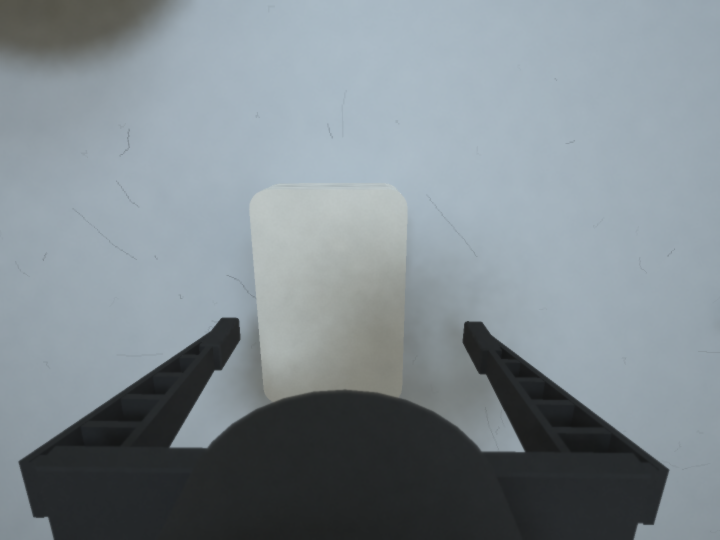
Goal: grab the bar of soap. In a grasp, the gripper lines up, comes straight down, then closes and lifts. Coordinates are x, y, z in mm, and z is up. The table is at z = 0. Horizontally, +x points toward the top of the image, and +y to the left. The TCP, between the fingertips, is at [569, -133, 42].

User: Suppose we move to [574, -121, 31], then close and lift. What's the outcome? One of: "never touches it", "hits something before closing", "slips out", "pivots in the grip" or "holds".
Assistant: never touches it
